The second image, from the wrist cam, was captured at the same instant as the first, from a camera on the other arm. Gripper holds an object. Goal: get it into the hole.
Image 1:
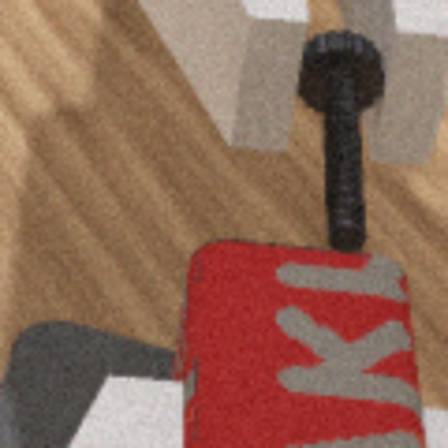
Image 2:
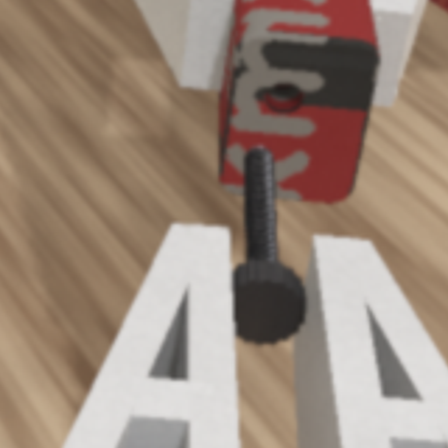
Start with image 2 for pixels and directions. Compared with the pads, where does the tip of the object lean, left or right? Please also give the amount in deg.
Right, 2°
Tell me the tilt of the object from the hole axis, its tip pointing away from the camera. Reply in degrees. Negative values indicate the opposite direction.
+3
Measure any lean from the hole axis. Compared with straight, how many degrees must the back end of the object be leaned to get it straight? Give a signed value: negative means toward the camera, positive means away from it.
+3°
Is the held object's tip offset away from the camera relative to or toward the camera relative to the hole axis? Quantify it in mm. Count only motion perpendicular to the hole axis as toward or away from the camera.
Toward, 1 mm
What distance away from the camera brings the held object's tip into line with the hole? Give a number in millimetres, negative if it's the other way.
+1
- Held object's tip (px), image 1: (346, 239)
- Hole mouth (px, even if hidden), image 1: (311, 331)
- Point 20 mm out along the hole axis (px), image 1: (302, 156)
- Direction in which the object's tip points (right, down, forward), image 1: [-0.07, 0.58, -0.81]
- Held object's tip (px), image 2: (258, 158)
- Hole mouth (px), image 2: (284, 98)
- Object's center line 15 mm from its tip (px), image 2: (261, 260)
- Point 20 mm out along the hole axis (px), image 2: (293, 228)
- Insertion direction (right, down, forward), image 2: [0.05, -0.52, 0.85]
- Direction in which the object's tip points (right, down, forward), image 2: [0.06, -0.48, 0.88]
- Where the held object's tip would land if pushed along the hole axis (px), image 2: (256, 95)
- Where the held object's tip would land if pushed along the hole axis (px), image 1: (354, 335)
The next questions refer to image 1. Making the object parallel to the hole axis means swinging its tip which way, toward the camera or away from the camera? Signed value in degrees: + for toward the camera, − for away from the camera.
+2
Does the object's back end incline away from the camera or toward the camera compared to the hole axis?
Toward
